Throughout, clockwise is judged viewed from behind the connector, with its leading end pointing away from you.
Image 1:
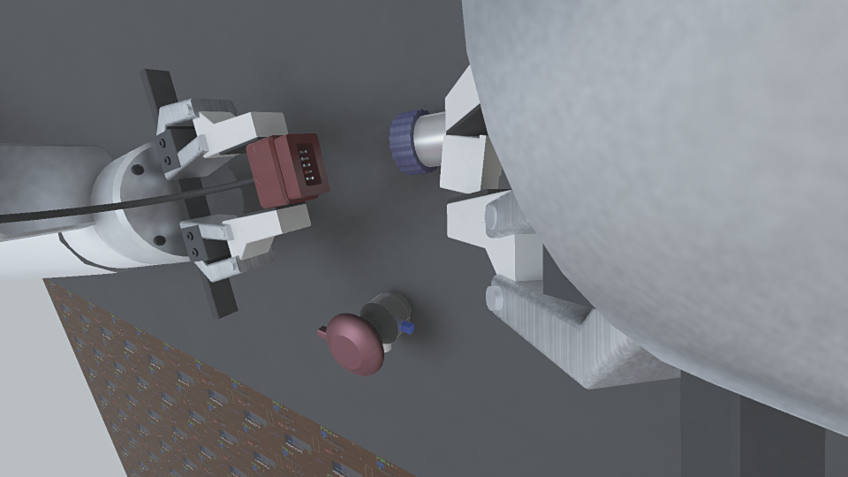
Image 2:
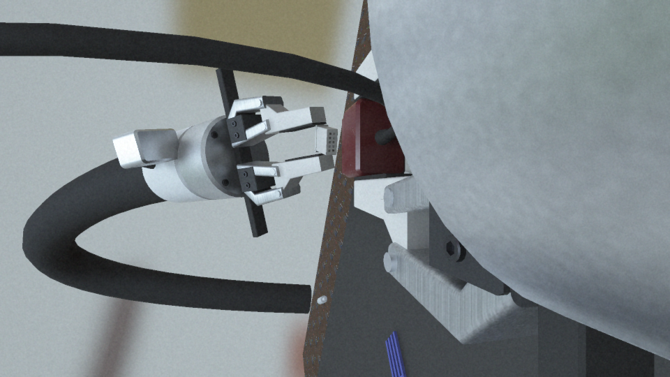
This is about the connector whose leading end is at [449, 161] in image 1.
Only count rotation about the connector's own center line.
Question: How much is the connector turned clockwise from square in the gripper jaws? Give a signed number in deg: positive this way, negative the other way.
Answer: -8
